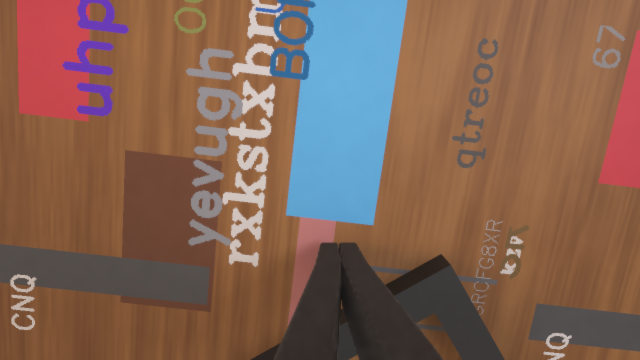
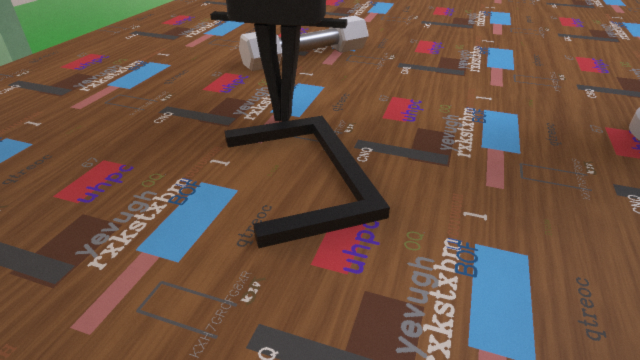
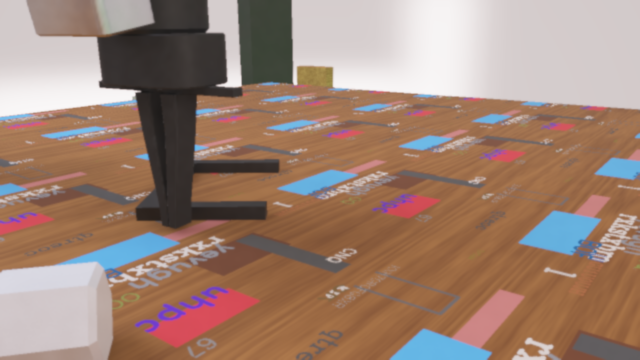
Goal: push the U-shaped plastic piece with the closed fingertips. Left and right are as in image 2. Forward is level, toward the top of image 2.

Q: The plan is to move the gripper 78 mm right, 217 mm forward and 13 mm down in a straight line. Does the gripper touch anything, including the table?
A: Yes.
